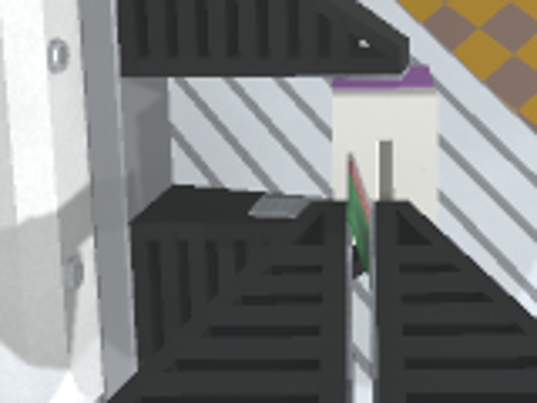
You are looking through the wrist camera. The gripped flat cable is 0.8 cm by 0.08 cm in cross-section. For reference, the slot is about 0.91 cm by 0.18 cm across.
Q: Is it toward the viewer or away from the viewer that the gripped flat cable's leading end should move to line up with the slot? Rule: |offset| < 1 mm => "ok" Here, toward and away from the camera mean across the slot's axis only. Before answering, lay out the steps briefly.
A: Leading end at (358, 178), slot at (385, 171)
Gap along the axis ≈ 3.8 mm
Pushed straight in, it lands at (358, 170)
Its miss has a component of 1.8 px toward the viewer
Scale that way ≈ 6.58 px/mm
Offset = 1.8 / 6.58 = 0.3 mm
So: ok

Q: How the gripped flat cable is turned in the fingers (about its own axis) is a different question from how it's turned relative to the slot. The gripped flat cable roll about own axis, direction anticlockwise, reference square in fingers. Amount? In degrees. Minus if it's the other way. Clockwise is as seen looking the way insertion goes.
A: 18

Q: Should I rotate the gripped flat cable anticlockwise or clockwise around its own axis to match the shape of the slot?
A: Clockwise
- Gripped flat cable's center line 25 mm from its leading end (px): (358, 240)
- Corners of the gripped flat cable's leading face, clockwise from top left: (347, 153), (352, 151), (370, 202), (365, 204)
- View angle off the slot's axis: 17°
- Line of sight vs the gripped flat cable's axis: 18°
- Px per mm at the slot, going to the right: 6.8
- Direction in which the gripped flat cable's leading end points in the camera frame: [0.02, -0.22, 0.97]
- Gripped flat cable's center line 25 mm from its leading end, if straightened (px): (359, 237)
